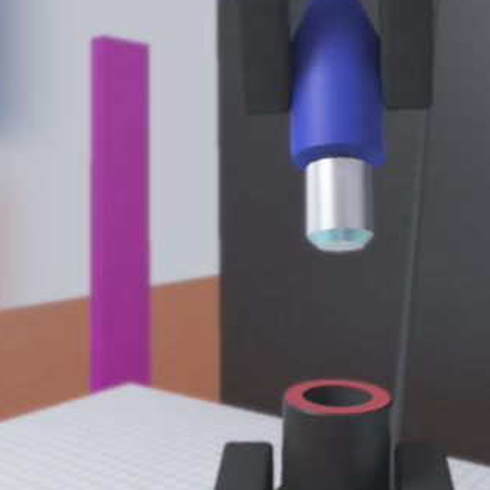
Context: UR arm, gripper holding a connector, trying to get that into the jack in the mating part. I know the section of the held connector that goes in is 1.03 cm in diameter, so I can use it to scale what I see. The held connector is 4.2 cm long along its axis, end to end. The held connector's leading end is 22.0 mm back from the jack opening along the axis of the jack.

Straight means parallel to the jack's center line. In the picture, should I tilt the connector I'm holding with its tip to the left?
Yes
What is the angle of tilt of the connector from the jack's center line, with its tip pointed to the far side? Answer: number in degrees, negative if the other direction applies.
-18
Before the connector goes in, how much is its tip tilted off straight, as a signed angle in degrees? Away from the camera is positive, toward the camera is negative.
-18°
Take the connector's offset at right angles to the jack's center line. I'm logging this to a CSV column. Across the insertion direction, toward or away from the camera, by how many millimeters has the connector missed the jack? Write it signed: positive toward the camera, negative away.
-1.7
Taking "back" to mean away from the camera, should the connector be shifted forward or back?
forward
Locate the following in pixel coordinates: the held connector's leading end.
[340, 245]
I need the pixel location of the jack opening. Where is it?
[337, 395]
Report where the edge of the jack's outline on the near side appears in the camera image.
[337, 407]
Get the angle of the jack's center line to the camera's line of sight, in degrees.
73
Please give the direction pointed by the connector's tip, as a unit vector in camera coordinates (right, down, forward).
[0.02, 0.94, -0.35]
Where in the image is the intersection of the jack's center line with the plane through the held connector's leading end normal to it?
[341, 247]
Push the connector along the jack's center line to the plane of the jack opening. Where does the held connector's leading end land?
[336, 392]
